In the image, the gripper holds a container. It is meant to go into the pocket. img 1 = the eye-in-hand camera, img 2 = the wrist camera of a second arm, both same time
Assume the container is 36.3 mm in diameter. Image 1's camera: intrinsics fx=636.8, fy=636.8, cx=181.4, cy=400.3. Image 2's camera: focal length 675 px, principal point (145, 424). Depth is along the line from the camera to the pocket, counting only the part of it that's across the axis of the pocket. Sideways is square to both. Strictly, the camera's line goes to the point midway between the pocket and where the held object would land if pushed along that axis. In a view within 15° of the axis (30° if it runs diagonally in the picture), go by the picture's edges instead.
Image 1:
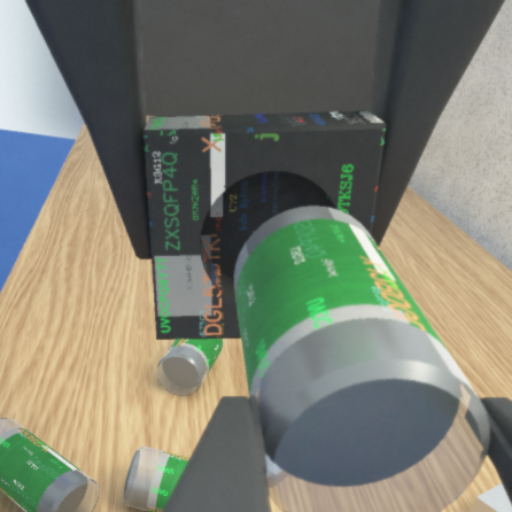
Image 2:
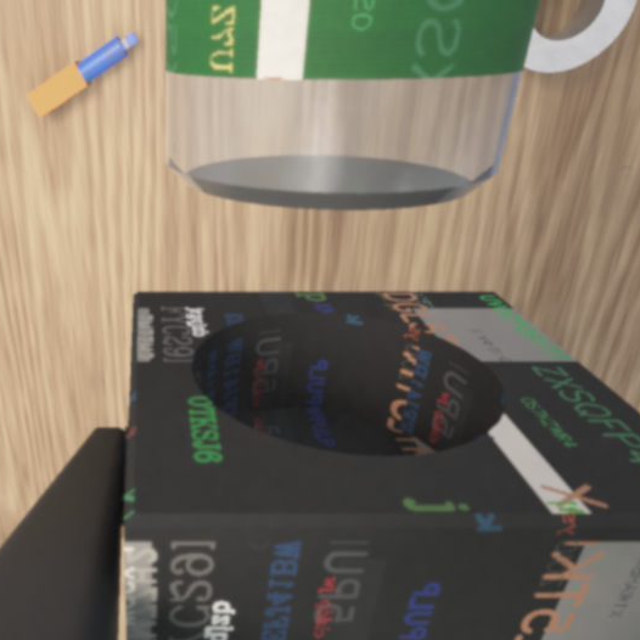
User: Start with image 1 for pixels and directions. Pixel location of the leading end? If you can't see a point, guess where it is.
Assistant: (304, 274)
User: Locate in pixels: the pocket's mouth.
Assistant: (270, 244)
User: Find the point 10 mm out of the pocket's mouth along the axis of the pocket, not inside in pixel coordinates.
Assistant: (273, 256)
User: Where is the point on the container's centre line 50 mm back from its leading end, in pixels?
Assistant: (343, 380)
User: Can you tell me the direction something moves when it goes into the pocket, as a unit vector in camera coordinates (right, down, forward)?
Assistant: [0.02, -0.54, 0.84]
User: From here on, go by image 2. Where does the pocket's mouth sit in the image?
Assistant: (341, 370)
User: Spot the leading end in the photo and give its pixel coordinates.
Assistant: (322, 177)
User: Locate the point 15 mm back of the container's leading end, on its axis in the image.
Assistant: (339, 27)
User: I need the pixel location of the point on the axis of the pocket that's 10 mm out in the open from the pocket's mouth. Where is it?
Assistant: (353, 301)
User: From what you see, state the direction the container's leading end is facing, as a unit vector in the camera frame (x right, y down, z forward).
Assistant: [0.01, 0.86, 0.51]
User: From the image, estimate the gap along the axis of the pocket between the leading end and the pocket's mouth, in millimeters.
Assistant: 25.4 mm
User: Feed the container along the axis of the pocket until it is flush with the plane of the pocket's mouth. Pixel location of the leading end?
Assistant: (296, 373)
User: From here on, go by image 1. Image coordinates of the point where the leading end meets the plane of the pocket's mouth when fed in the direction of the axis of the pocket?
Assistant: (292, 241)
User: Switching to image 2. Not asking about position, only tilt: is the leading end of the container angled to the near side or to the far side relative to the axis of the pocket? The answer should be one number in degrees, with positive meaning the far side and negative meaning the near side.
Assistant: -1
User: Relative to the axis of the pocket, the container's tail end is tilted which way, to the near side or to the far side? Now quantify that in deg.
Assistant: far side, 1°
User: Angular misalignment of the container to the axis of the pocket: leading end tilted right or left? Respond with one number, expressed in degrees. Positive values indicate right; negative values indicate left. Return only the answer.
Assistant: 1
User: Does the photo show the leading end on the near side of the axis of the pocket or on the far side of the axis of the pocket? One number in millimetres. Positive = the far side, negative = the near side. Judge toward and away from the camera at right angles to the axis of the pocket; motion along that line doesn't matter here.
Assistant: -2.4
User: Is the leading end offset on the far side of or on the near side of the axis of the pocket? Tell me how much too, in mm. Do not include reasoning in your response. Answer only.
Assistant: near side, 2.4 mm
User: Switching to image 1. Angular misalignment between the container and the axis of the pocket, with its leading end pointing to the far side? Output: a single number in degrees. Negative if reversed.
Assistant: -2
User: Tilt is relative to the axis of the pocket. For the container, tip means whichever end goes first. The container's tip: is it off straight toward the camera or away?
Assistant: Toward, by 2°.
